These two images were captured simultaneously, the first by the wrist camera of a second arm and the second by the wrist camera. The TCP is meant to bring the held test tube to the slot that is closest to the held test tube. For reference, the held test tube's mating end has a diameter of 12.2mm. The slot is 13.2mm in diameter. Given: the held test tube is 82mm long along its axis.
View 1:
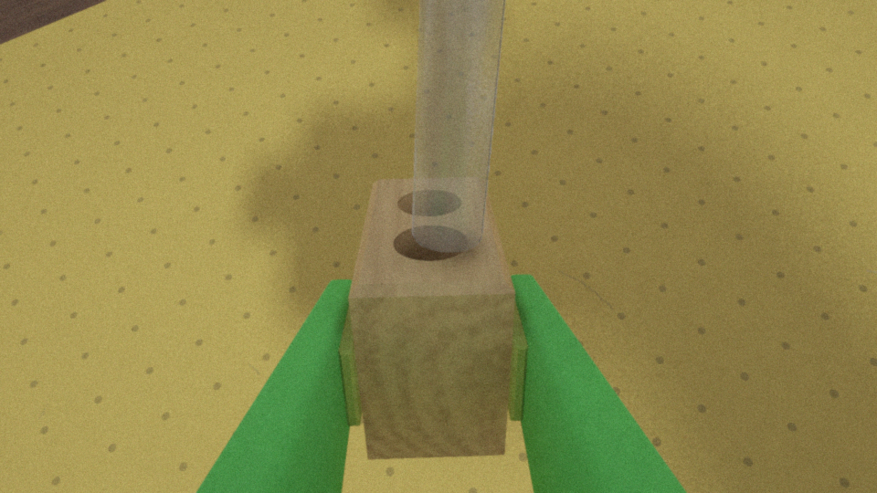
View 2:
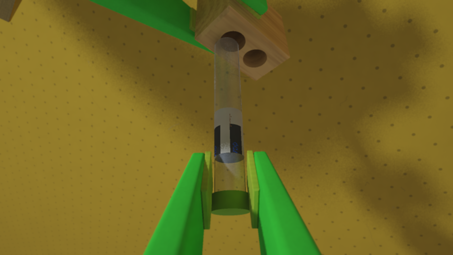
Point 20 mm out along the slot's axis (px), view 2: (233, 70)
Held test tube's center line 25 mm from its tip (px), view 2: (227, 85)
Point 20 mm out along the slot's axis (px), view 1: (427, 130)
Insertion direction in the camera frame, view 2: [-0.02, -0.84, 0.54]
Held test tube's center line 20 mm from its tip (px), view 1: (454, 121)

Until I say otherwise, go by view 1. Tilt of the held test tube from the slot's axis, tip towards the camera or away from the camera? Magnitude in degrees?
3.9° towards

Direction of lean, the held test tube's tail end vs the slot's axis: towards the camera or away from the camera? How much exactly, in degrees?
3.9° away
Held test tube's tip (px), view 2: (226, 45)
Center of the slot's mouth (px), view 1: (430, 242)

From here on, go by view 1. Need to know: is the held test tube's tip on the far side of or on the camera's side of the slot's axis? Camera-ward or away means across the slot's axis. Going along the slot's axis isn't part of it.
Camera's side

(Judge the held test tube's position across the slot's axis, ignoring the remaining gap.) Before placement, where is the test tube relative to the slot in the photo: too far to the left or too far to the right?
It's too far to the right.

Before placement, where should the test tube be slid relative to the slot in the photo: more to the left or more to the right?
It should be slid more to the left.
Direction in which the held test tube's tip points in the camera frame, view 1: [-0.05, 0.90, 0.42]
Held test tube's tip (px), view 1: (446, 238)

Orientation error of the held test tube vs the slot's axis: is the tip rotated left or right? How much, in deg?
4.1° left

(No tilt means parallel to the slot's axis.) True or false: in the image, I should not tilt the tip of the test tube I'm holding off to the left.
True
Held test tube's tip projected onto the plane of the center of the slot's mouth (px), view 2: (226, 43)
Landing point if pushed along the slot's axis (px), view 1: (446, 246)
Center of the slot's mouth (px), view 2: (232, 41)
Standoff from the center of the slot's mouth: 1.5 mm

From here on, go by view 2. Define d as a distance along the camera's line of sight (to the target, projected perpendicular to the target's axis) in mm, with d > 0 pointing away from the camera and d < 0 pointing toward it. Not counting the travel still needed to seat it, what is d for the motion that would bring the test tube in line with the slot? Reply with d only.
-0.8

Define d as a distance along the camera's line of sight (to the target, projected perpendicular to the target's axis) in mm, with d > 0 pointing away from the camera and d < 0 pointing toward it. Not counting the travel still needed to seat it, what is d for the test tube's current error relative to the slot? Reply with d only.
0.8
